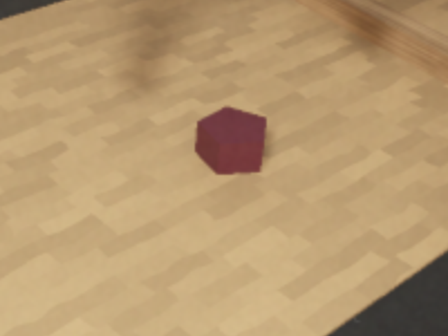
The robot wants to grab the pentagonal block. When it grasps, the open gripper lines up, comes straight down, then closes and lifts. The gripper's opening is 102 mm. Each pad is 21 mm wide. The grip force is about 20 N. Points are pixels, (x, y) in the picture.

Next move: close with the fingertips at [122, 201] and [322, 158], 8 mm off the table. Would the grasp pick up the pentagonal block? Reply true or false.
false
